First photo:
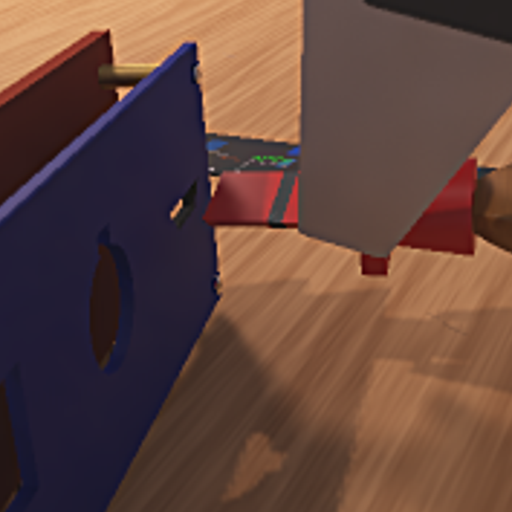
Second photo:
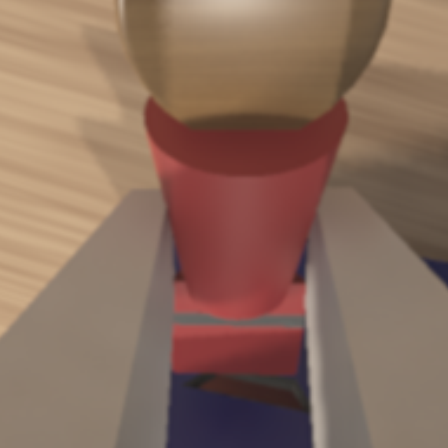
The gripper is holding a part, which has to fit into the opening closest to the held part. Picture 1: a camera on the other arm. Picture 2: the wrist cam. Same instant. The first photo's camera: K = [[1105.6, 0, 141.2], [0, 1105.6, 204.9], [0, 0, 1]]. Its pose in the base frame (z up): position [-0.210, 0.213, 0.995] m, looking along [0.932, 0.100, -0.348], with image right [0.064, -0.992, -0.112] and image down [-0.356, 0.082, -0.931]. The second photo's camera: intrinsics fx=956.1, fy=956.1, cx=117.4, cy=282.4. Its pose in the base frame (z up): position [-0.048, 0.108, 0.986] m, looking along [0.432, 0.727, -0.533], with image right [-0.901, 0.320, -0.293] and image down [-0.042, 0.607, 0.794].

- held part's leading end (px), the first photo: (213, 203)
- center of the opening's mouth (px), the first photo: (185, 207)
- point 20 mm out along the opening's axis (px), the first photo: (285, 207)
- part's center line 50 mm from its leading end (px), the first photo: (474, 206)
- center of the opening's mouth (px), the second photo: (252, 385)
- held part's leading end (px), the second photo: (233, 362)
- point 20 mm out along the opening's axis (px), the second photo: (255, 310)
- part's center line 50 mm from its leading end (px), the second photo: (244, 113)
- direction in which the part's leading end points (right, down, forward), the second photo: [0.08, 0.58, 0.81]
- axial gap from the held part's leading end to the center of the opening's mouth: 5.0 mm
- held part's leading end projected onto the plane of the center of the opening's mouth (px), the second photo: (233, 380)
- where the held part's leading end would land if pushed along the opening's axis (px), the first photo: (189, 202)

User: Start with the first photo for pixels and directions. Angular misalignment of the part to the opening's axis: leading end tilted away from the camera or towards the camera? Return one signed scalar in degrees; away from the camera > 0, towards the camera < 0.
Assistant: 1

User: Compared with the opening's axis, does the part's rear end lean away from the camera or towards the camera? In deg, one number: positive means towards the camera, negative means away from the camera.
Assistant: 1

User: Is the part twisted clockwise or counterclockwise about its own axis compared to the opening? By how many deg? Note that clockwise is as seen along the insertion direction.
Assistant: counterclockwise, 13 degrees

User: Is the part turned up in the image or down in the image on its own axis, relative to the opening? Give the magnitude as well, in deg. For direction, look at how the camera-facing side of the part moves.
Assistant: down, 13 degrees

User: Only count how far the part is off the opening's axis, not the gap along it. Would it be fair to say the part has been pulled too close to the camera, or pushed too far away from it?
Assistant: pushed

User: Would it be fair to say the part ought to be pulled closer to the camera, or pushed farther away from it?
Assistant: pulled

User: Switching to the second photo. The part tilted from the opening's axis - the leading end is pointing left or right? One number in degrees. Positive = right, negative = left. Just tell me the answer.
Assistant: -1

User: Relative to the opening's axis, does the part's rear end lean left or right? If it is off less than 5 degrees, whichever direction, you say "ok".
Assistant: ok
